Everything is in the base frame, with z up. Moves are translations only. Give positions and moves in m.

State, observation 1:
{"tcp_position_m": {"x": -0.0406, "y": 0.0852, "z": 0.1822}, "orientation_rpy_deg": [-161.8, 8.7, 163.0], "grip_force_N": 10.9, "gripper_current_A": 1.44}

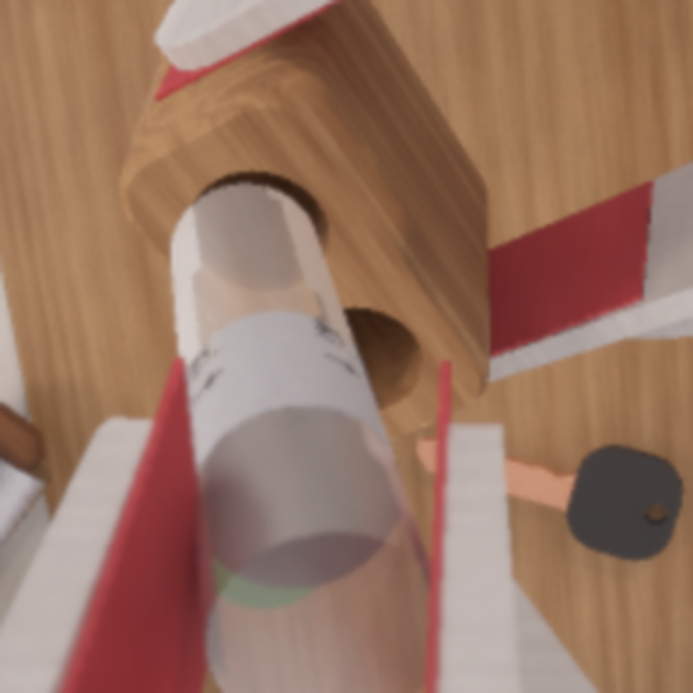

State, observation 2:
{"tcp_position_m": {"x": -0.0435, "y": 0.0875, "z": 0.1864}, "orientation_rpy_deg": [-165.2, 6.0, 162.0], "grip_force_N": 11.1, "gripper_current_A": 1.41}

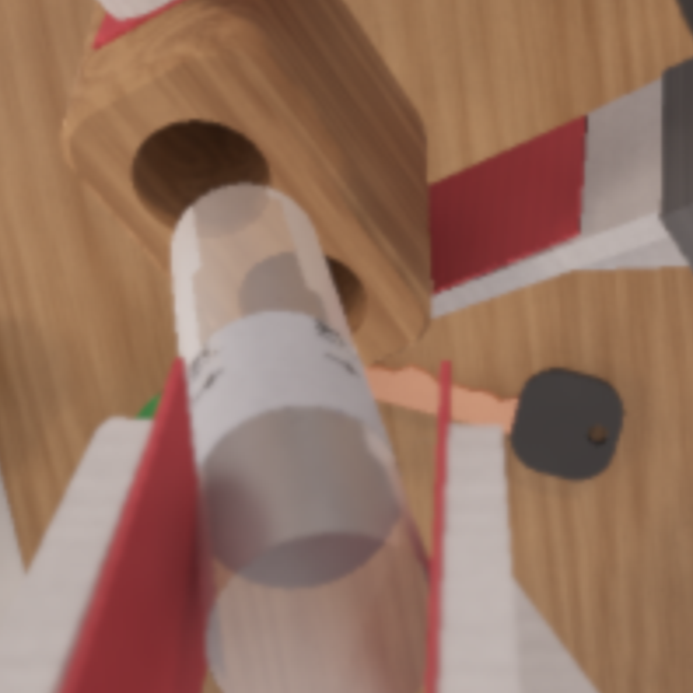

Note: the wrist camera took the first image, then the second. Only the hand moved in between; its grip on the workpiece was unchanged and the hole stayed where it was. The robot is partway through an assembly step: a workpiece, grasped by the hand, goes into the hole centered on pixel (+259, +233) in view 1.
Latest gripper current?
1.41 A

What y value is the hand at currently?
0.0875
